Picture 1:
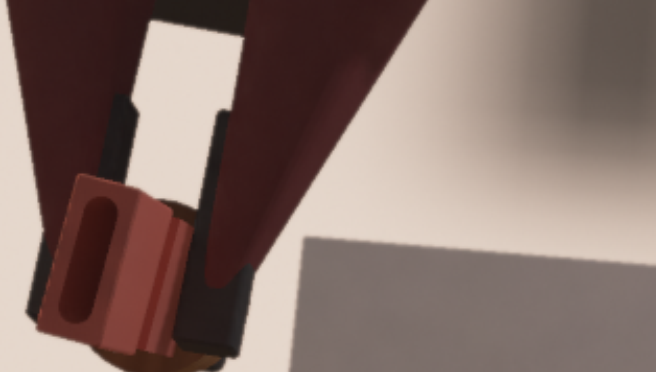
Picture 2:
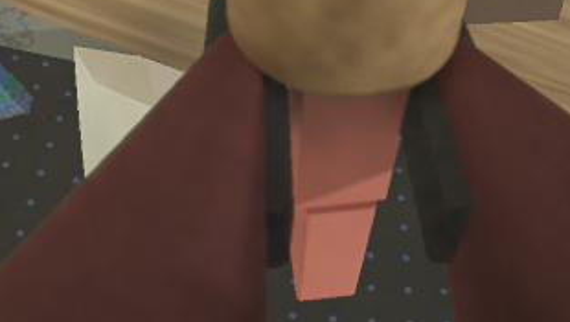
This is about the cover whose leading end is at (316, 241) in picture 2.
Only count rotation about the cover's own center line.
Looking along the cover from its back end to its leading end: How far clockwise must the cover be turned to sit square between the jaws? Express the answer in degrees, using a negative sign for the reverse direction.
5
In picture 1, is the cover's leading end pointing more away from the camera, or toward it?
toward
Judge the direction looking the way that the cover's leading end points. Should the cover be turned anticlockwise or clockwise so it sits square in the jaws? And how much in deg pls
5° clockwise
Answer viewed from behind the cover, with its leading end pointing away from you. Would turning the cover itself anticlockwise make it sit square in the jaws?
no
